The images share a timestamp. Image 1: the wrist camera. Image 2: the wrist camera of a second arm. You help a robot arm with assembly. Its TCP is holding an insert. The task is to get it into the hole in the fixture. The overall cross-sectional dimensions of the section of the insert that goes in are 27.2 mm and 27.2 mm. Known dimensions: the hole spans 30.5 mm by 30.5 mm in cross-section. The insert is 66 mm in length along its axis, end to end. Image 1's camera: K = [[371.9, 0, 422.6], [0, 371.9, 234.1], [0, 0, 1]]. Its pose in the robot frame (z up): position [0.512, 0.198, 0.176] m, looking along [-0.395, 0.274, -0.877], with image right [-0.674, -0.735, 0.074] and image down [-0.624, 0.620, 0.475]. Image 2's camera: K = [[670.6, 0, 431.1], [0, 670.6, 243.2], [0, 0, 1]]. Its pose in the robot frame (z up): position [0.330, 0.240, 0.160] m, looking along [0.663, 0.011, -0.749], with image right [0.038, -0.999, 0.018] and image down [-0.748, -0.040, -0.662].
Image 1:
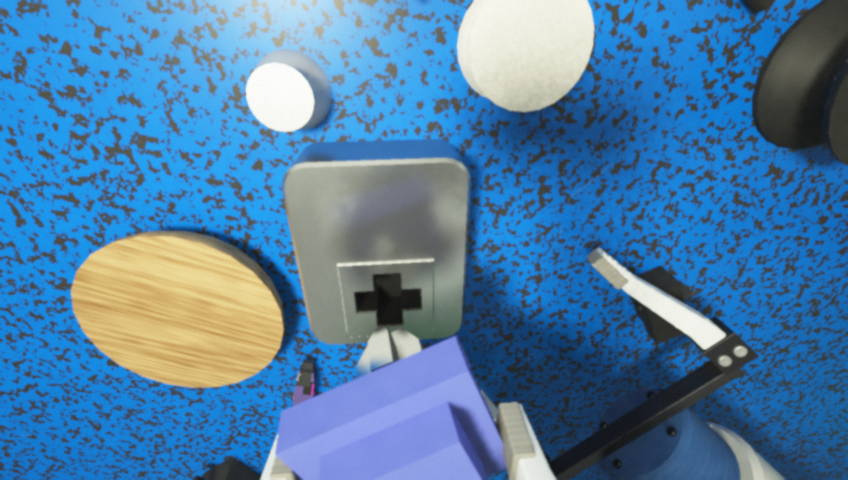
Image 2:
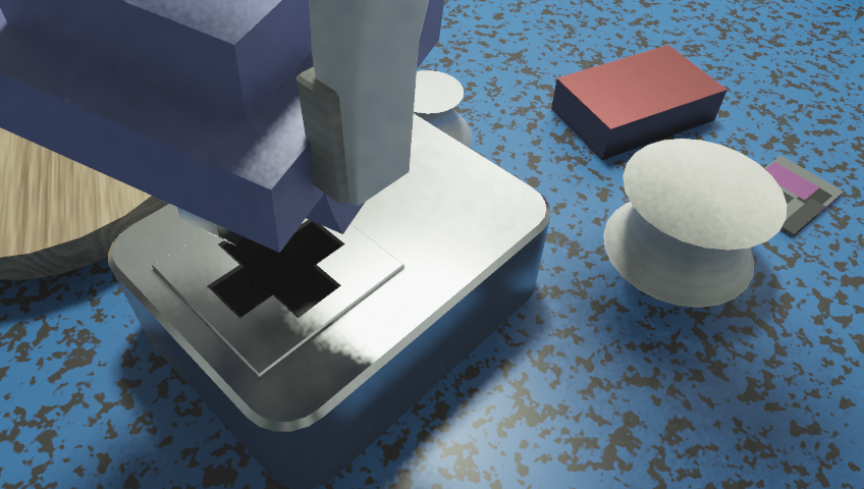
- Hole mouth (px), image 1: (388, 301)
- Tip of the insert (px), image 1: (388, 338)
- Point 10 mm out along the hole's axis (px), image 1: (388, 315)
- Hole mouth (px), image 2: (278, 264)
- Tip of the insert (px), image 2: (246, 215)
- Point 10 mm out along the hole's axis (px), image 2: (271, 237)
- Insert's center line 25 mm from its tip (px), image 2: (230, 133)
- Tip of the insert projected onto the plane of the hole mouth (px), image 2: (262, 274)
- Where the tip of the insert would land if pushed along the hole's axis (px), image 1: (388, 308)

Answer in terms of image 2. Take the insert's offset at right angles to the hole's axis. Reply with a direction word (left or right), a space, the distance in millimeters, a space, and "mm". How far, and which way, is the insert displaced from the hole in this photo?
left 4.1 mm

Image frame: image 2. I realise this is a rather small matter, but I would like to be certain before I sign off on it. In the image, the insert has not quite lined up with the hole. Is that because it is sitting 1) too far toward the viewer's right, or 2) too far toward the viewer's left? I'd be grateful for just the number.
2

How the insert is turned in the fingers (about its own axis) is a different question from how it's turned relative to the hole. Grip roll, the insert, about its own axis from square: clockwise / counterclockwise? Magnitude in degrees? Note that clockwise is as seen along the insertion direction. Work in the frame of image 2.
20° counterclockwise

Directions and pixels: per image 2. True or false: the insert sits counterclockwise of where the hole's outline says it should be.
True.

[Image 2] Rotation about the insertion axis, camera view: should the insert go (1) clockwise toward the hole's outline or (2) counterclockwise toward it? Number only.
1

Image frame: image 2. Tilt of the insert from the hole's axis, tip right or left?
Left

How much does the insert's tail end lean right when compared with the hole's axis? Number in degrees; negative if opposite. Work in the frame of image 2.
3

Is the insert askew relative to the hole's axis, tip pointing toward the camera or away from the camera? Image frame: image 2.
Away

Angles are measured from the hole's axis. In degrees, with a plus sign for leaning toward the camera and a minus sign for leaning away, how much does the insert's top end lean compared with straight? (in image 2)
+7°

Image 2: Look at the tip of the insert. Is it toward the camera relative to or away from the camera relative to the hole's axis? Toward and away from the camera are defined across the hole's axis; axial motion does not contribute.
Toward

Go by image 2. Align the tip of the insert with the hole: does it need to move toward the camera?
No
